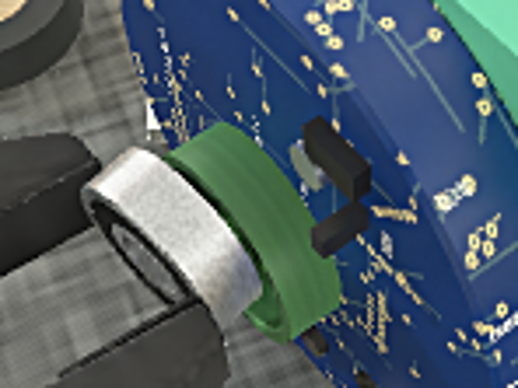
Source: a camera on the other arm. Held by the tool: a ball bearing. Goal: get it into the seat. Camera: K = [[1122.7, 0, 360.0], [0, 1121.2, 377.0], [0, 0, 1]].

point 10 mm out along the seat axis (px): (173,285)
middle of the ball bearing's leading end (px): (193,225)

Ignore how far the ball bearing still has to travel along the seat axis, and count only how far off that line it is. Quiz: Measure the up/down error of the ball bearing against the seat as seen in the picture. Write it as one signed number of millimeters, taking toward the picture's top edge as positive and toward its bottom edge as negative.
+6 mm

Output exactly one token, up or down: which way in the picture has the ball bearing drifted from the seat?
up
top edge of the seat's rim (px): (171,173)
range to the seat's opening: 18.7 cm
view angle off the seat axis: 77 degrees
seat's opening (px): (223,252)
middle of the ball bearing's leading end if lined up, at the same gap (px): (202,266)
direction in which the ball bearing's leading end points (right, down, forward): [0.69, -0.68, 0.26]

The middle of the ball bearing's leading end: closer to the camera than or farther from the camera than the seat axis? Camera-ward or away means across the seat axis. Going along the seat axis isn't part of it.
closer

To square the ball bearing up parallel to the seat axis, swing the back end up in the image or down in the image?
up

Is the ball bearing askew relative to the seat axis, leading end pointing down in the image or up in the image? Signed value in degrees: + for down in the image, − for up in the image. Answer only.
-8
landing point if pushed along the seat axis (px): (216,210)
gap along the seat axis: 0.004 m
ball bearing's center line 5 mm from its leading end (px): (169,246)
